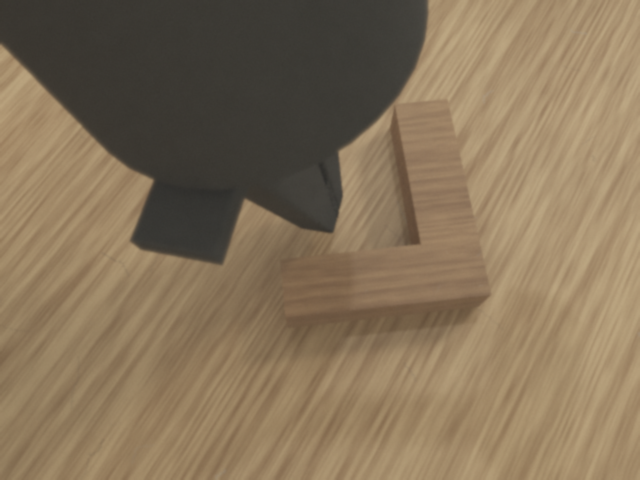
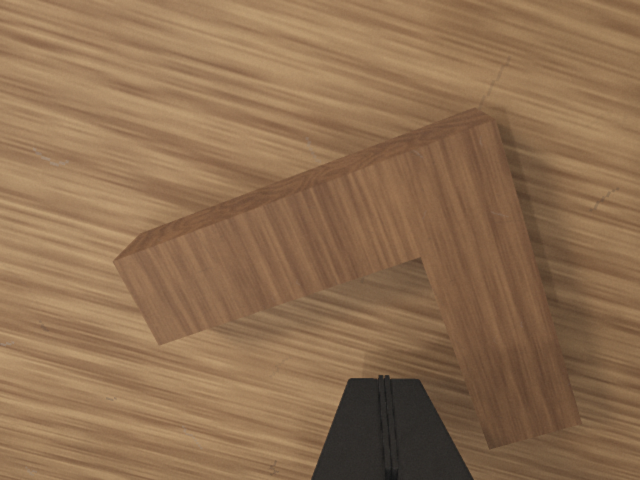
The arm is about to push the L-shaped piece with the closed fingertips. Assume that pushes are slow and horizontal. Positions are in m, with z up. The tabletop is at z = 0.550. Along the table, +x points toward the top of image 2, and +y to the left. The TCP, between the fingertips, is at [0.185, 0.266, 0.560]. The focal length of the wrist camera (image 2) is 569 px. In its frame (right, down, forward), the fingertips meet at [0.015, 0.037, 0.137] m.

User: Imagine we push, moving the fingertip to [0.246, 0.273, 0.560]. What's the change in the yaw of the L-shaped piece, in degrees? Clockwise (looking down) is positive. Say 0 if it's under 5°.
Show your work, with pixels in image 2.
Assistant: The push goes from [382, 394] to [356, 144].
In image 2, it goes mostly up.
The center of mass is at [386, 266].
The push's line passes left of the center of mass.
Pushing up, left of the center of mass, turns it clockwise.
Answer: 21
